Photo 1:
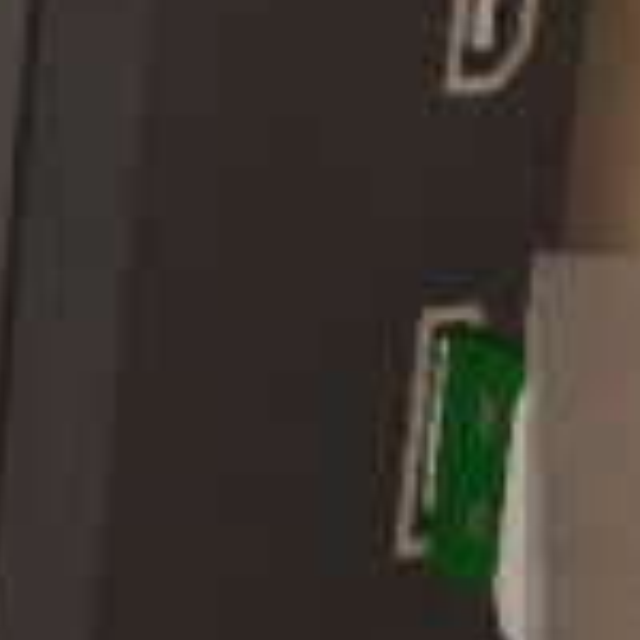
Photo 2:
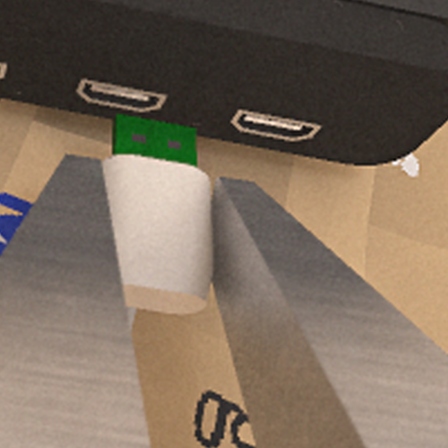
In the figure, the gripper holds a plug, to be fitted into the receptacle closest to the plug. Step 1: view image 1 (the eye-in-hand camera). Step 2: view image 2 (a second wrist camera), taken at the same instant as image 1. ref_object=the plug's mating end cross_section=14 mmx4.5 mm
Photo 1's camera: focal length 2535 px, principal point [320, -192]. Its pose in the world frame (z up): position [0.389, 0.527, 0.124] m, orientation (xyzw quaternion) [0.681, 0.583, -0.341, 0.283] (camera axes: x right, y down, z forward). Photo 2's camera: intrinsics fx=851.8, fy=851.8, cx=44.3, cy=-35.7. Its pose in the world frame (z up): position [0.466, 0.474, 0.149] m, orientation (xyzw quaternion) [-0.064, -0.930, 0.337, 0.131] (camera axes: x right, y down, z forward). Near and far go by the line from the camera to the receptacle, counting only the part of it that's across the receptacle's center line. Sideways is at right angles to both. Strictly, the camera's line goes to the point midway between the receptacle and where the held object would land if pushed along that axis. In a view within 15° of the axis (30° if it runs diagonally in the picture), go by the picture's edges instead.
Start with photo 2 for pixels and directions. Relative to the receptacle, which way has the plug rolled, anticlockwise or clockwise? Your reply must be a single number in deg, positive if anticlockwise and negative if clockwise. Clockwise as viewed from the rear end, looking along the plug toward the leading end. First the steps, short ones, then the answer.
Across its leading end, its midline runs from [113, 119] to [191, 133]
Matched to the receptacle, that would run from [113, 119] to [191, 133]
So it's rolled about 0°
So: 0
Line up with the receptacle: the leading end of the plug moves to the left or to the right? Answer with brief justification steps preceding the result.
Leading end at [152, 126], receptacle at [119, 97]
Gap along the axis ≈ 10.1 mm
Pushed straight in, it lands at [152, 78]
Its miss has a component of 32.6 px to the right
Scale that way ≈ 5.45 px/mm
Offset = 32.6 / 5.45 = 6.0 mm
So: Left
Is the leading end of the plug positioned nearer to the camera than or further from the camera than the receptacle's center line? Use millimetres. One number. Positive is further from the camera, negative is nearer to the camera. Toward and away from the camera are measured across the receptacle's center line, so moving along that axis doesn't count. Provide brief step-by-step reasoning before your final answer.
Photo 2: leading end at [152, 126], receptacle at [119, 97]
Photo 1: leading end at [463, 438], receptacle at [449, 428]
Let g be the gap along the axis, d the offset away from photo 2's camera, and s the offset to the right in photo 2
s ≈ 6.0 mm
In photo 2 it looks 4.7 mm out along the axis: 0.83 g + 0.55 d - 0.01 s = 4.7
In photo 1 it looks 0.1 mm across the axis (down is positive): -0.69 d - 0.73 s = 0.1
Solving: g = 10.0 mm, d = -6.5 mm
So: -6.5
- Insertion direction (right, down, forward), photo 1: [-0.60, -0.15, 0.79]
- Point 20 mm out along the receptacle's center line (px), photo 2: [116, 194]
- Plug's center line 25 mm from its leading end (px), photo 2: [152, 267]
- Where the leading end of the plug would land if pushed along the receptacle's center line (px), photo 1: [359, 382]
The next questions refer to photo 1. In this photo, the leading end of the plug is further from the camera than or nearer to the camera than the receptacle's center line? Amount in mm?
Nearer, 8.9 mm
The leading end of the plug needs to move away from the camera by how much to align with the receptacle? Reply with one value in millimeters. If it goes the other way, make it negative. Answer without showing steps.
8.9
